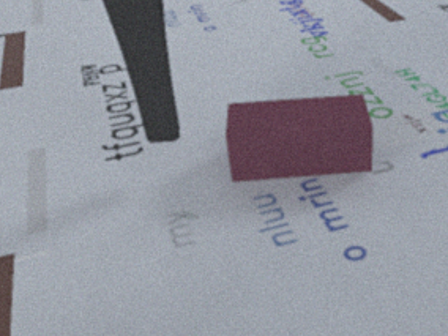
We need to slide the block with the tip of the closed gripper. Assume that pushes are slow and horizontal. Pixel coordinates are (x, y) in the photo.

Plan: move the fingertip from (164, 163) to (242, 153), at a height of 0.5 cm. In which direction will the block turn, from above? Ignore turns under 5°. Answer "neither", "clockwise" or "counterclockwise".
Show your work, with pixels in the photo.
In the photo, it goes mostly right.
The center of mass is at (299, 136). Projected to the push's height, it's at (299, 146).
The push's line passes through the center of mass.
Pushing right, through the center of mass, slides it with almost no turn.
Answer: neither
